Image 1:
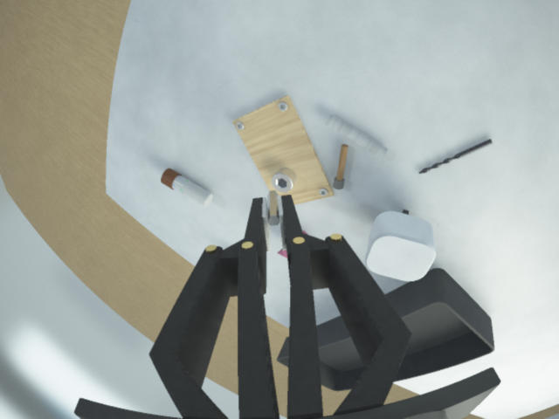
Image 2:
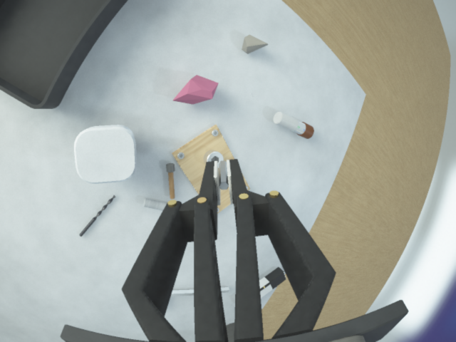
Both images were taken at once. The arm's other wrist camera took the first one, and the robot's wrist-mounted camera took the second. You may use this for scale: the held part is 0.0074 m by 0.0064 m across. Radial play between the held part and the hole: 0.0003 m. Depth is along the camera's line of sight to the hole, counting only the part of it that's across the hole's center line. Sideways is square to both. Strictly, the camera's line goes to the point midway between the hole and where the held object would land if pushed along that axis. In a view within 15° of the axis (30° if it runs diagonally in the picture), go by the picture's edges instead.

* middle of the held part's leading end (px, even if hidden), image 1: [272, 194]
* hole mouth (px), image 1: [281, 183]
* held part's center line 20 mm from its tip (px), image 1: [273, 208]
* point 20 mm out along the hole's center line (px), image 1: [270, 198]
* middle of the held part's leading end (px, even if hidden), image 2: [223, 164]
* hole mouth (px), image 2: [215, 160]
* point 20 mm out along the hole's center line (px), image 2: [225, 165]
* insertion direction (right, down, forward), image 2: [-0.44, -0.23, 0.87]
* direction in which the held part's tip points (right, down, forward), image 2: [-0.05, -0.43, 0.90]
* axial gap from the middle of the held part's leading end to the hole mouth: 15 mm
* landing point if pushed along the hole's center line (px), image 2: [216, 160]
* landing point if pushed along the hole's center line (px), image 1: [280, 183]
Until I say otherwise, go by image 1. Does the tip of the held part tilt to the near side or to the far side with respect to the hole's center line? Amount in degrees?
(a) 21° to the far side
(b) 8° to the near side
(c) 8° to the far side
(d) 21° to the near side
a
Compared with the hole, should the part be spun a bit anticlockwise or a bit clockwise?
anticlockwise
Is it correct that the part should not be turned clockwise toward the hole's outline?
Yes
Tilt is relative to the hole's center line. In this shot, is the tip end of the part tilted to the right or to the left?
It's tilted to the left.
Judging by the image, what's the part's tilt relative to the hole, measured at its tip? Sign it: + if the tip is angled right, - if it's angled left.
-14°
